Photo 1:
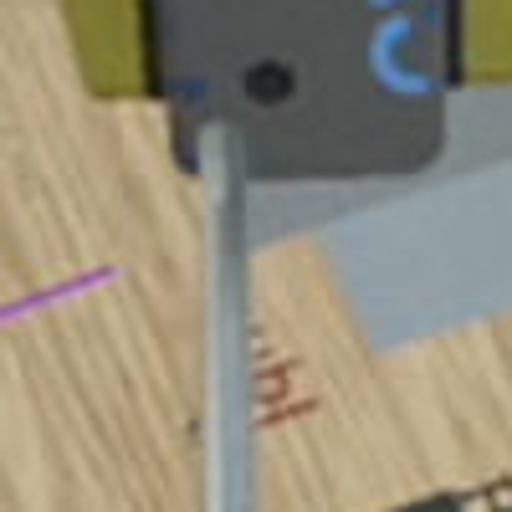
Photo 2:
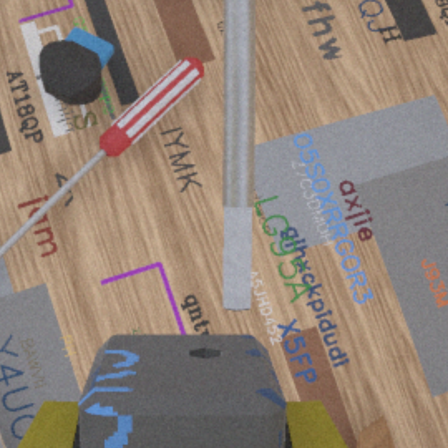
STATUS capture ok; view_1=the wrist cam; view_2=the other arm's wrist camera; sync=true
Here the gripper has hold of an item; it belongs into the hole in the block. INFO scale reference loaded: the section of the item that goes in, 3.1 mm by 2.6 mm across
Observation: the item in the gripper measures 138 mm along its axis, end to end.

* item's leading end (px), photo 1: (221, 138)
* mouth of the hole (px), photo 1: (269, 83)
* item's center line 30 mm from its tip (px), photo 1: (225, 427)
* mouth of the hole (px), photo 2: (205, 353)
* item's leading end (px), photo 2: (237, 308)
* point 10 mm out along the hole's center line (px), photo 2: (206, 251)
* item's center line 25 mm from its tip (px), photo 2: (239, 48)
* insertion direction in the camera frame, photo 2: [0.00, 0.98, 0.20]
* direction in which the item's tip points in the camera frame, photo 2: [0.00, 0.98, 0.20]
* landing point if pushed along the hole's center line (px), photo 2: (236, 348)
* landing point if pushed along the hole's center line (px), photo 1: (221, 105)
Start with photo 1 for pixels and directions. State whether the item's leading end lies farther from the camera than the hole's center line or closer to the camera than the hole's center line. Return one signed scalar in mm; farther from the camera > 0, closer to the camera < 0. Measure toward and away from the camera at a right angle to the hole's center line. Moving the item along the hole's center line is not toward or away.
2
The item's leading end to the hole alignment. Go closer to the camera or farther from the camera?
closer
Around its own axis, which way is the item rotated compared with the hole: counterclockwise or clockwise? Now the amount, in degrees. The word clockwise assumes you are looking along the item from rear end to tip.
Hard to tell from this view: probably between 22° clockwise and 8° counterclockwise. A closer look or another angle would help.
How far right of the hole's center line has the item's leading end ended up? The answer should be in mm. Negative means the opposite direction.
-3
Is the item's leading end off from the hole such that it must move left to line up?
no
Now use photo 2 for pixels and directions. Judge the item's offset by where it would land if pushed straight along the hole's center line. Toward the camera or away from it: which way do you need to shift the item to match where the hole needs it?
Toward
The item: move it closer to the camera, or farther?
Closer
